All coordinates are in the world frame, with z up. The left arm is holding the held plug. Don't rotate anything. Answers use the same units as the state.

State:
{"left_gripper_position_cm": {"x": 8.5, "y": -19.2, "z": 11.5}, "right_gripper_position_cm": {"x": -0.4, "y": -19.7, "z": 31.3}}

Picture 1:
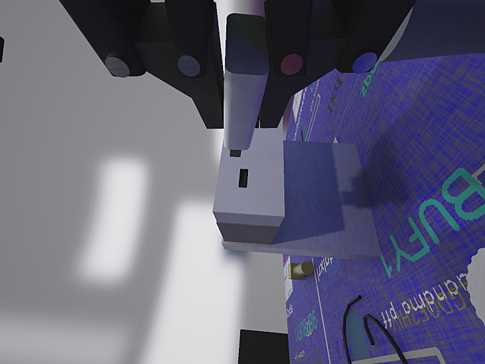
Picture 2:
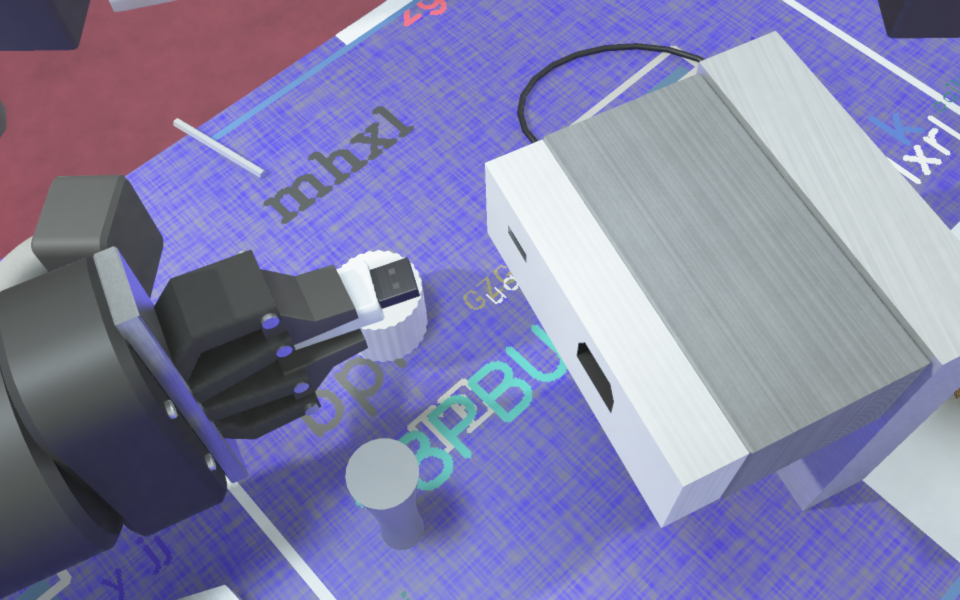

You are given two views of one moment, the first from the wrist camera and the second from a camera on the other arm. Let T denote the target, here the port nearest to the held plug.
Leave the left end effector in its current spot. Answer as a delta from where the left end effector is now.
{"x": 0.0, "y": 0.0, "z": 0.0}
